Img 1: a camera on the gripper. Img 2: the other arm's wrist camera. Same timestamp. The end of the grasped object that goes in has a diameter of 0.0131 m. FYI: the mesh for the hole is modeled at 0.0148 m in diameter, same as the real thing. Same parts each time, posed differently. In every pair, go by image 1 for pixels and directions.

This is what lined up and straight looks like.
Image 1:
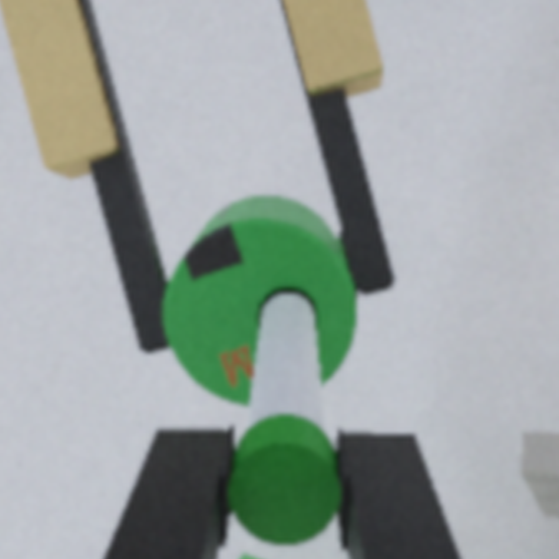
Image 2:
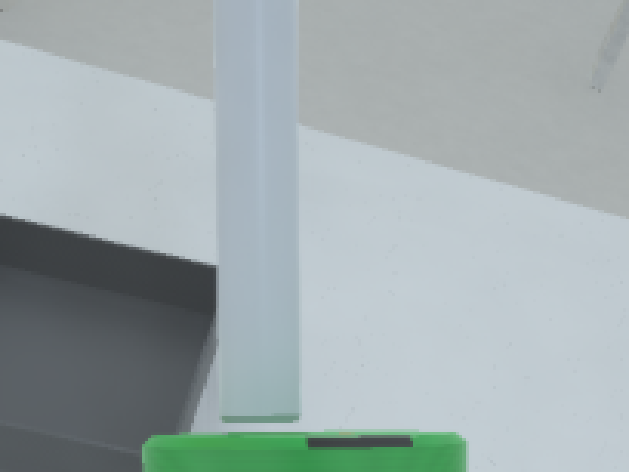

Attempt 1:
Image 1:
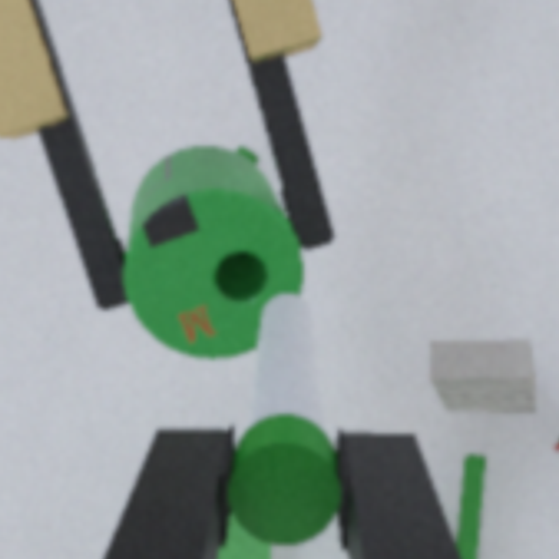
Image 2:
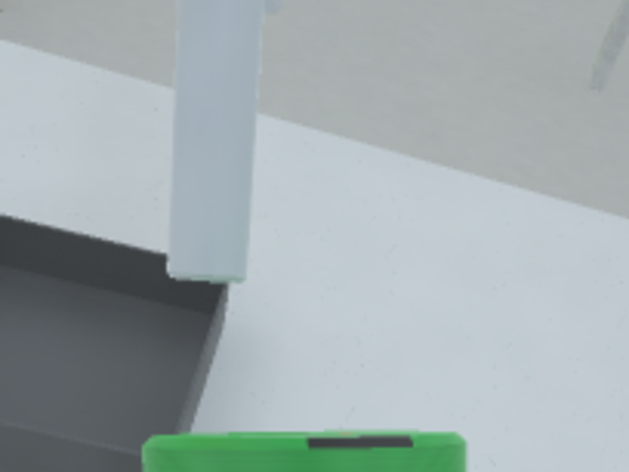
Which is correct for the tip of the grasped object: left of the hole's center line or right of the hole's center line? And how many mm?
right, 8.7 mm
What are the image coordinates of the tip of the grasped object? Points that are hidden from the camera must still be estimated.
(287, 318)
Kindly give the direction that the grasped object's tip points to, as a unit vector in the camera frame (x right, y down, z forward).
[0.03, -0.26, 0.97]

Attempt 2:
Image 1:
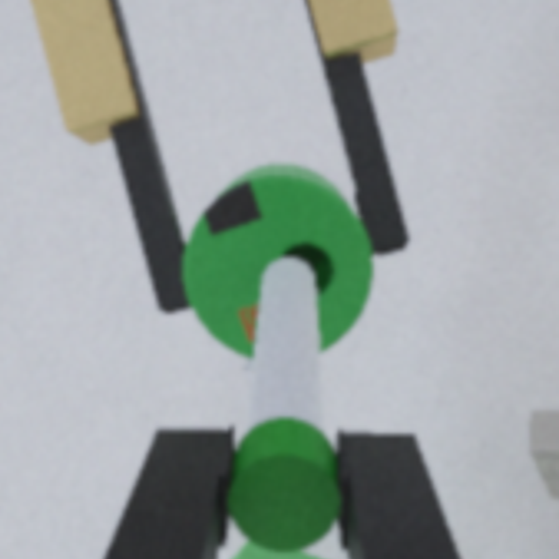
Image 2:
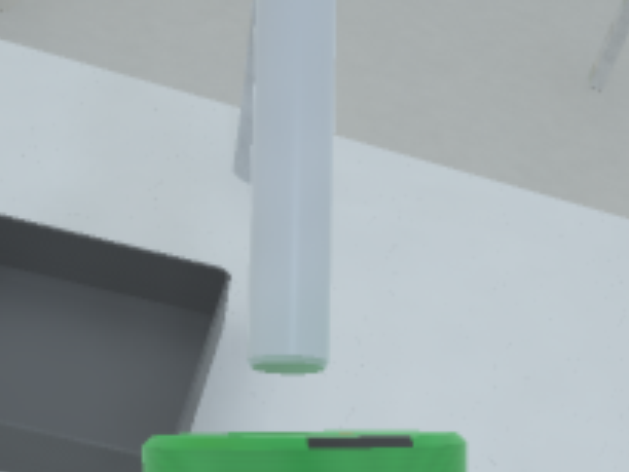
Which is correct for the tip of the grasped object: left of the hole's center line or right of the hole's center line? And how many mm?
left, 4.3 mm
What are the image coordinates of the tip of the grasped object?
(288, 282)
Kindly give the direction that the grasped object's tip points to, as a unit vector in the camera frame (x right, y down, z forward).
[0.03, -0.35, 0.94]
